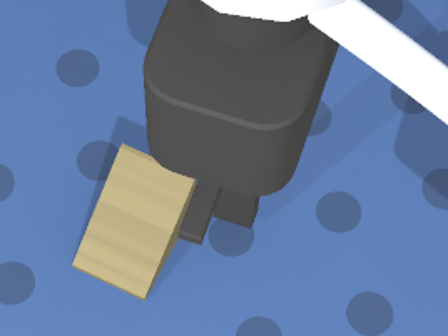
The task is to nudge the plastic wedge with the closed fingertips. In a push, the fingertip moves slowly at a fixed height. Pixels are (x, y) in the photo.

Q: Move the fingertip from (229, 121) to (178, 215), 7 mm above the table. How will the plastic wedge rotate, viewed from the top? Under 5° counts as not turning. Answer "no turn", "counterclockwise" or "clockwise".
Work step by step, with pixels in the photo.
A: In the photo, it goes mostly down.
The center of mass is at (141, 213).
The push's line passes right of the center of mass.
Pushing down, right of the center of mass, turns it clockwise.
Answer: clockwise
